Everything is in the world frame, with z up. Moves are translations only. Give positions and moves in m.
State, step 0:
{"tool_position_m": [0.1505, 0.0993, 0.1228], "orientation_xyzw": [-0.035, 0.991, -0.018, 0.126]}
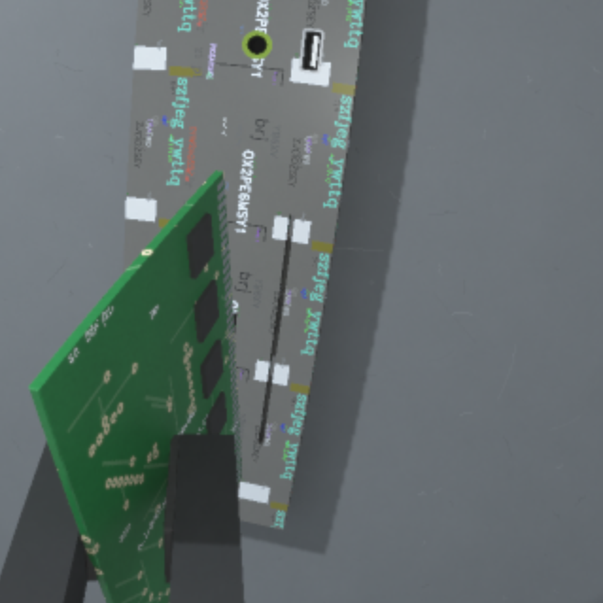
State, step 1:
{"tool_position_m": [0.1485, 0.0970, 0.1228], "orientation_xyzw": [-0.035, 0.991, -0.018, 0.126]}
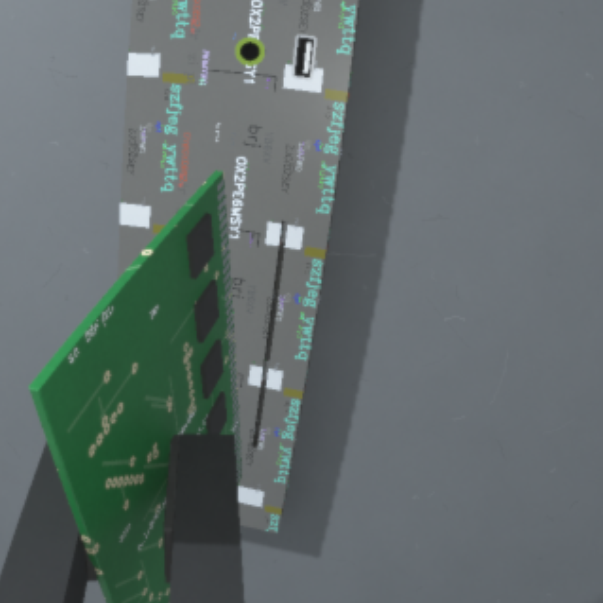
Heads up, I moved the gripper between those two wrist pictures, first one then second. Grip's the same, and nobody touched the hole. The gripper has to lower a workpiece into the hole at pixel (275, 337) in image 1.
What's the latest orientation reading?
[-0.035, 0.991, -0.018, 0.126]

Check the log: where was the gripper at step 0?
[0.1505, 0.0993, 0.1228]

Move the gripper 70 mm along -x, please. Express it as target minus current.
[-0.0700, 0.0000, 0.0000]
